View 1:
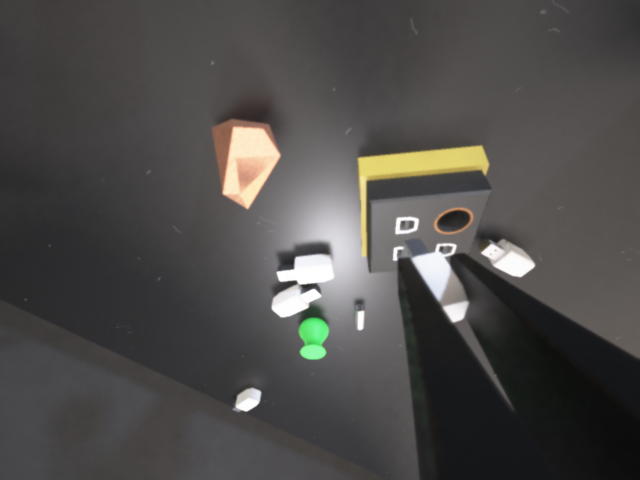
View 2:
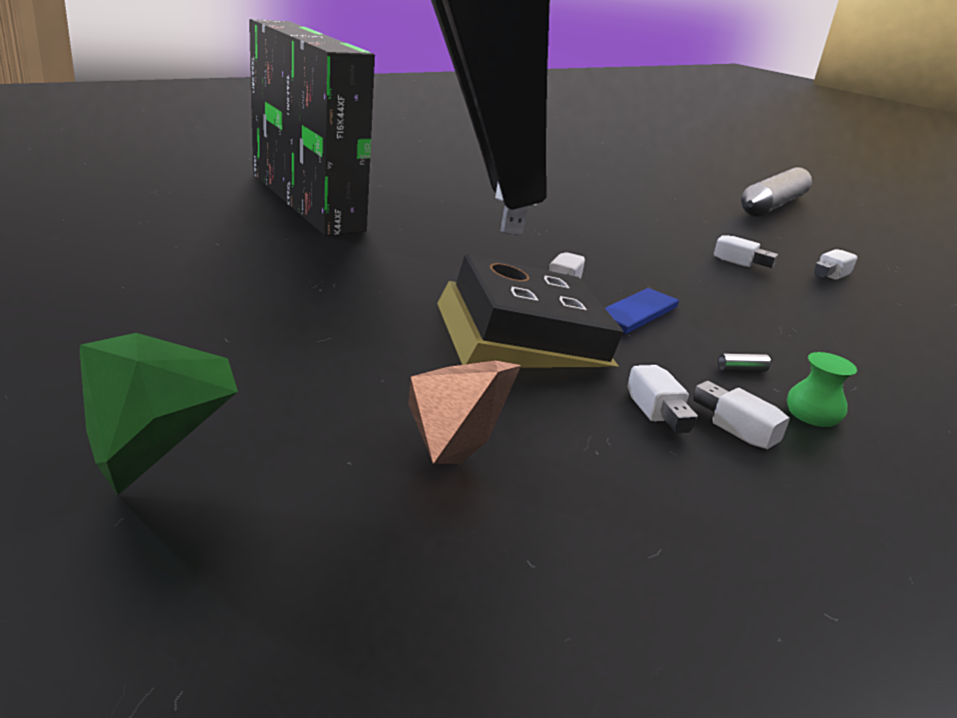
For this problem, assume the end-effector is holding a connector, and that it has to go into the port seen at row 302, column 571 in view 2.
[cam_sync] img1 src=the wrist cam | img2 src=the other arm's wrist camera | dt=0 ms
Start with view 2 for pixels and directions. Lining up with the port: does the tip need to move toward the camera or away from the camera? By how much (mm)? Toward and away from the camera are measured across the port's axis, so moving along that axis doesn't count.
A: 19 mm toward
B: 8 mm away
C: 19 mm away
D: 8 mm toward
C
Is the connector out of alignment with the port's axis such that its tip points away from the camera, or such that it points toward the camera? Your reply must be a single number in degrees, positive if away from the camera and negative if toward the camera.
-9
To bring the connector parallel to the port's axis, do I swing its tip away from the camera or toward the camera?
Away
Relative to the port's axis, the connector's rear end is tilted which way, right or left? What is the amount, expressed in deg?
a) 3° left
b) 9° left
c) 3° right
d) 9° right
b
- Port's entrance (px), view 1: (403, 253)
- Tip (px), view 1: (411, 244)
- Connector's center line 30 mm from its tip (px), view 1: (445, 302)
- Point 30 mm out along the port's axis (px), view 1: (414, 300)
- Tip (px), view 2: (510, 233)
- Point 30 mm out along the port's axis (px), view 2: (595, 238)
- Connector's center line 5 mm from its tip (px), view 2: (512, 220)
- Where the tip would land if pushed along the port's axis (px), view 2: (491, 290)
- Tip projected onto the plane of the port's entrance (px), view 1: (400, 203)
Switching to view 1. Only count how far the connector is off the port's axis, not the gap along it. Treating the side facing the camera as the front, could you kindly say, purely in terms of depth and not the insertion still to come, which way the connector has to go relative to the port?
Toward the back
